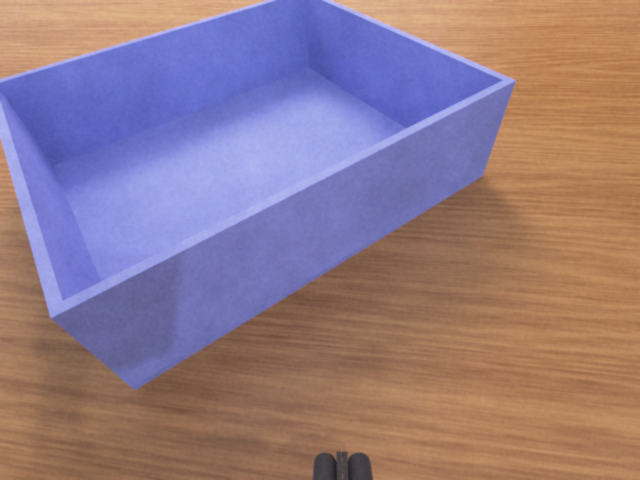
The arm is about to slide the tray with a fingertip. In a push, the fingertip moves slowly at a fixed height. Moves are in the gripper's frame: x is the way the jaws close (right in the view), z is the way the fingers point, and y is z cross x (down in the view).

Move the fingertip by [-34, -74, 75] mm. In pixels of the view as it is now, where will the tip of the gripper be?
[265, 223]

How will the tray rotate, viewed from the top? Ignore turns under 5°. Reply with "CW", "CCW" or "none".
none
